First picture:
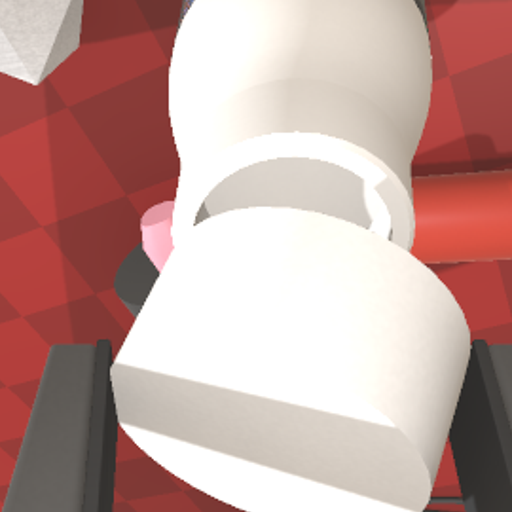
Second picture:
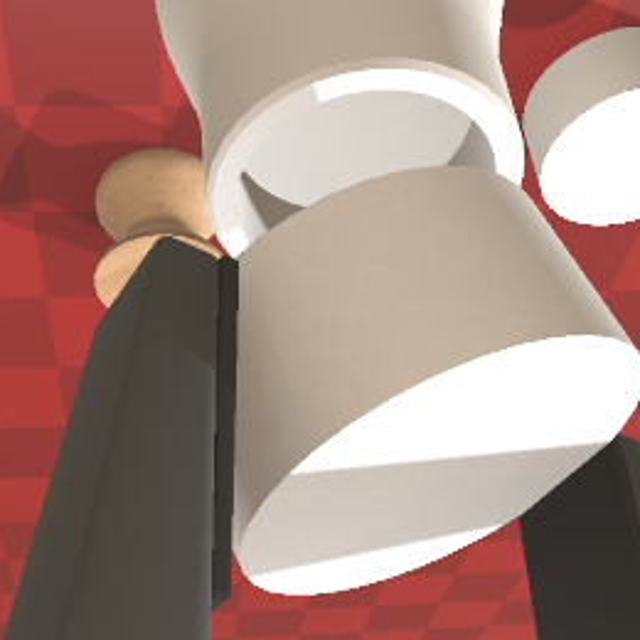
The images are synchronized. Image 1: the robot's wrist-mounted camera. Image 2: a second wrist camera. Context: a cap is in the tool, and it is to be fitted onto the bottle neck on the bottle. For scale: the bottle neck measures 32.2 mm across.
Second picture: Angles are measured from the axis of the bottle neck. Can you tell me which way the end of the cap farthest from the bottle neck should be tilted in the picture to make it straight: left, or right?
Left
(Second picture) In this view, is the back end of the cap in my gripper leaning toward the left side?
No
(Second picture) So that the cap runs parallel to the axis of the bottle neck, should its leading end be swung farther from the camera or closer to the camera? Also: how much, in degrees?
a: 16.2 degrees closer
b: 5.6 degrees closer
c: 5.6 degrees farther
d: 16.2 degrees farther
c
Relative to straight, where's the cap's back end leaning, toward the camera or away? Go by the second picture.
It's leaning away from the camera.
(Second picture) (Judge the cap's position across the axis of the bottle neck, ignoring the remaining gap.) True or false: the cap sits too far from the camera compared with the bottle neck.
False
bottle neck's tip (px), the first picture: (290, 241)
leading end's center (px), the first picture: (310, 324)
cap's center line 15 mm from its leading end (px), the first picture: (269, 426)
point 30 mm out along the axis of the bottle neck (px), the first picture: (282, 422)
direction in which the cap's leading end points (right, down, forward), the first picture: [0.37, -0.83, 0.42]
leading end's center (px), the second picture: (355, 321)
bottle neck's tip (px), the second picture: (365, 197)
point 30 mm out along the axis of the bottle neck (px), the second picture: (410, 448)
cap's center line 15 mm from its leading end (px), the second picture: (427, 451)
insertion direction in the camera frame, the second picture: [-0.08, -0.86, 0.51]
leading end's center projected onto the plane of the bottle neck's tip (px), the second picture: (335, 197)
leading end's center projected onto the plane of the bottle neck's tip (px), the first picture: (312, 235)
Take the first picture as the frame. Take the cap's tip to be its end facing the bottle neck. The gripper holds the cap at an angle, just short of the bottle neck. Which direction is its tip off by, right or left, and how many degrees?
Right, 16.8 degrees
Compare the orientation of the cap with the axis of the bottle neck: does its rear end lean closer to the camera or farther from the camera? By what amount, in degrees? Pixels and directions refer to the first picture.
farther, 6.1 degrees
